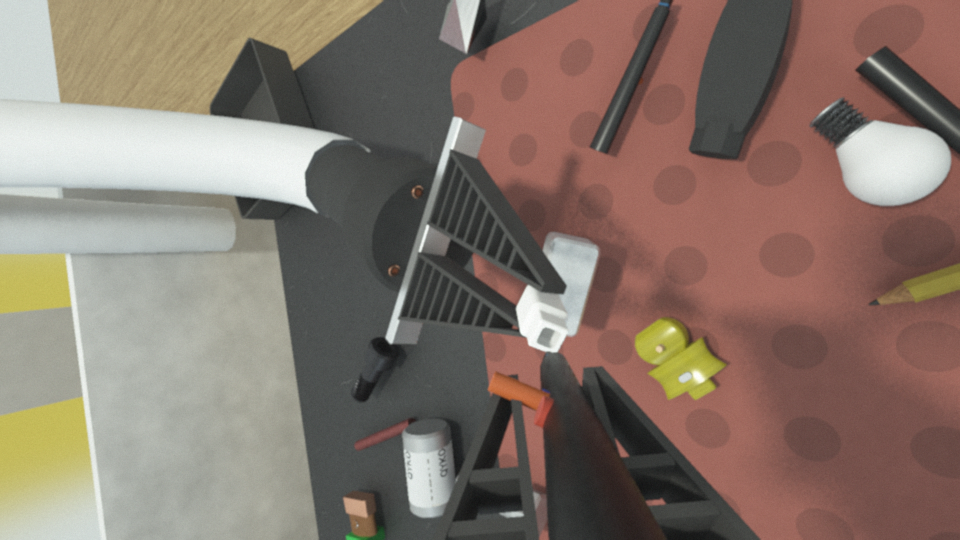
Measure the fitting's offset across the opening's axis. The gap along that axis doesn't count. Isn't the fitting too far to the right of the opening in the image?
No
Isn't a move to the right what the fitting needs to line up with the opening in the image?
Yes
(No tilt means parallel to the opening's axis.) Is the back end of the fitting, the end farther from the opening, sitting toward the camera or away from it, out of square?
Toward the camera
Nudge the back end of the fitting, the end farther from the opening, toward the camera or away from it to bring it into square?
Away from it
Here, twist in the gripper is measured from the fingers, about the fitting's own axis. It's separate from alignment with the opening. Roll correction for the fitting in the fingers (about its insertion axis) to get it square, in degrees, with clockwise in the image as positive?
-28°
